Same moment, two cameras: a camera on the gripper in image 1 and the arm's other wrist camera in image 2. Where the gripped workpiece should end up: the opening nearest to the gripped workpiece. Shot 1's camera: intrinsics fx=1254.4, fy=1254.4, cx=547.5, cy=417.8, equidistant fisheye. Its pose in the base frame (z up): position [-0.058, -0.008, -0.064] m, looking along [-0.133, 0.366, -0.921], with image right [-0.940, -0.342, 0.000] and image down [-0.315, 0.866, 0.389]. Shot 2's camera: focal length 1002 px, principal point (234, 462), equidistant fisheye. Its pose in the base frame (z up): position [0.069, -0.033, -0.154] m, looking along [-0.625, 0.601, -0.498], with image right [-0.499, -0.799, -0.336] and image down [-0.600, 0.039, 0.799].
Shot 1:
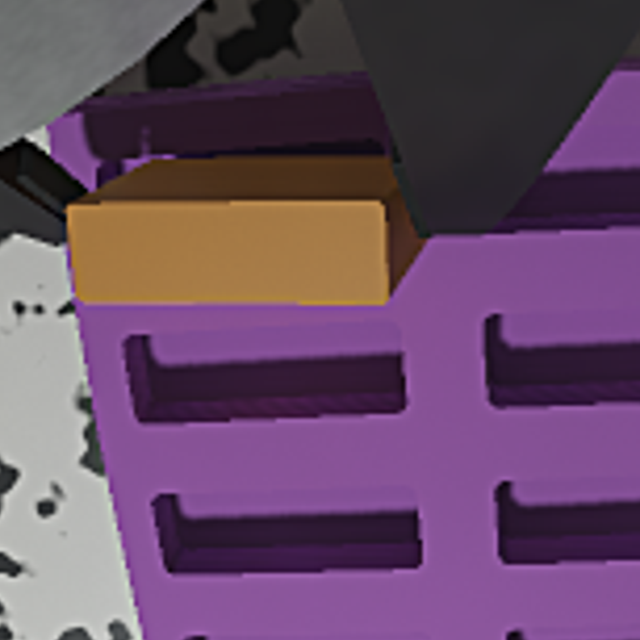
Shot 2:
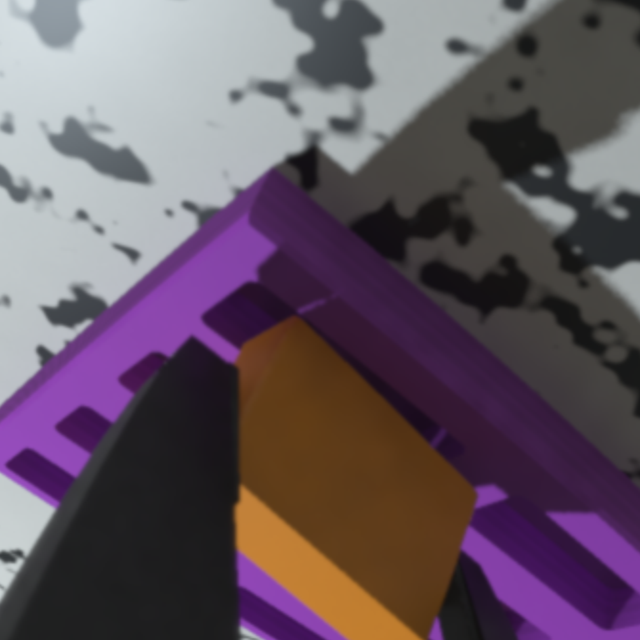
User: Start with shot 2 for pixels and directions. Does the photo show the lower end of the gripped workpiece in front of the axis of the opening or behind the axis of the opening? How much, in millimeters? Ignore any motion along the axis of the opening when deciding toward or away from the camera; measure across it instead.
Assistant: 4 mm behind
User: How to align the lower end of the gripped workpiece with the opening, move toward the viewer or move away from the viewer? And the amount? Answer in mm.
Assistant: 4 mm toward
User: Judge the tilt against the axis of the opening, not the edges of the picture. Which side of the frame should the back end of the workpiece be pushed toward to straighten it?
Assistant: Right
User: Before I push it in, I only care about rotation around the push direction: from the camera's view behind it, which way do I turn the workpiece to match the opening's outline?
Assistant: Counterclockwise
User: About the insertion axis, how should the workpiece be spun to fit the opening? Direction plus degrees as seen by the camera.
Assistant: CCW 3°
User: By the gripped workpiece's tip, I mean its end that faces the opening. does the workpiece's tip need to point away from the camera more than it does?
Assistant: no
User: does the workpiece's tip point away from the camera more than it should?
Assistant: yes
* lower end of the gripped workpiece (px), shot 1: (283, 201)
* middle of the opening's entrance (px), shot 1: (240, 199)
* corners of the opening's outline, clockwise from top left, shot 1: (93, 162), (383, 137), (392, 239), (108, 260)
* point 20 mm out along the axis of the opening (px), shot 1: (206, 233)
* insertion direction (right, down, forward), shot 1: [0.00, -0.39, 0.92]
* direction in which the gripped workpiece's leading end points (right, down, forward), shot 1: [0.08, -0.39, 0.92]
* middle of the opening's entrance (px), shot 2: (336, 385)
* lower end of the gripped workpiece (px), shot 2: (365, 421)
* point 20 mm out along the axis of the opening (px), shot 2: (297, 491)
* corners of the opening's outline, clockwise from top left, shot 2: (195, 318), (252, 276), (471, 451), (405, 476)
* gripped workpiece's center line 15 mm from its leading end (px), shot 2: (332, 495)
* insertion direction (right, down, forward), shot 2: [0.34, -0.80, 0.50]
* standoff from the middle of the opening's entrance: 2 mm
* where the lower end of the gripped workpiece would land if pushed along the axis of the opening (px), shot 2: (368, 411)
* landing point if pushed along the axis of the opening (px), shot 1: (286, 198)
